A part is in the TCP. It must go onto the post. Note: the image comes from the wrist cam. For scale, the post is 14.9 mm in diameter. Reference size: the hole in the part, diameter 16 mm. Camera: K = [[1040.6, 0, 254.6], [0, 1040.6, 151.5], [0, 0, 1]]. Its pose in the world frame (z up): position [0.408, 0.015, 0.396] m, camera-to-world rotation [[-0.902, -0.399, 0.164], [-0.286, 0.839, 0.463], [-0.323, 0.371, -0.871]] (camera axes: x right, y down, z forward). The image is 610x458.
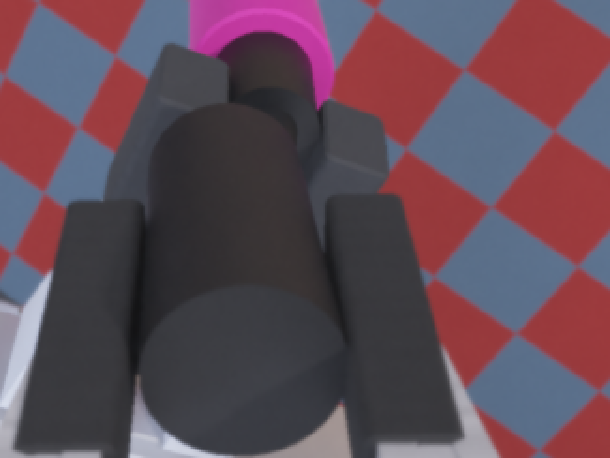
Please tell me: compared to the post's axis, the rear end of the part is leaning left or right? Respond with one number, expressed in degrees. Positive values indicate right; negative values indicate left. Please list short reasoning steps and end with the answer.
Leading end at (224, 172)
30 mm back along its center line: (238, 314)
If it were straight, that would be at (232, 334)
The difference has a component of 7.9 px right
At about 10.56 px/mm, that's 7.9 / 10.56 = 0.7 mm
Its rear end leans asin(0.7 / 30) = 1° that way, so its leading end points left
Answer: 1

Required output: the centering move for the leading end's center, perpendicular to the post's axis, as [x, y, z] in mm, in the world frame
[-5.9, -0.3, -2.5]

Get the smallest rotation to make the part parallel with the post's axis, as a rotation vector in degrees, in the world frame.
[-4, 0, -2]

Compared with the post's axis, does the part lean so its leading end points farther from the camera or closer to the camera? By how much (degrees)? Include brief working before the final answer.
Leading end at (224, 172)
30 mm back along its center line: (238, 314)
If it were straight, that would be at (232, 334)
The difference has a component of 18.1 px closer to the camera
At about 8.29 px/mm, that's 18.1 / 8.29 = 2.2 mm
Its rear end leans asin(2.2 / 30) = 4° that way, so its leading end points farther from the camera
Answer: farther, 4 deg

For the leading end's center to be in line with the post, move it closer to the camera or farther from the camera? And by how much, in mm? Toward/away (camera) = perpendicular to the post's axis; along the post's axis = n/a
farther, 2.0 mm

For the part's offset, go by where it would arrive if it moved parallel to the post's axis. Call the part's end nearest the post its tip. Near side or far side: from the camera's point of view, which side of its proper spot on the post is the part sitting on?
Near side

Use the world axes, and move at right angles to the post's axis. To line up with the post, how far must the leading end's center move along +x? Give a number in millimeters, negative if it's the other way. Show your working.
Move right ≈ 6.0 mm, along [-0.86, -0.36, -0.36]
Move farther from the camera ≈ 2.0 mm, along [-0.33, 0.93, -0.14]
x: 6.0 × -0.86 + 2.0 × -0.33 = -5.8 mm
Answer: -5.8

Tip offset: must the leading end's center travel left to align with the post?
no

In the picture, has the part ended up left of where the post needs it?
Yes
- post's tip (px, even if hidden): (274, 176)
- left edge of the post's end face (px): (256, 177)
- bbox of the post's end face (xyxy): [256, 160, 293, 191]
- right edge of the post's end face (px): (293, 174)
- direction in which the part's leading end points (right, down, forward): [-0.07, -0.43, 0.90]
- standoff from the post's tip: 1.4 mm
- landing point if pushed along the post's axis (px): (224, 166)
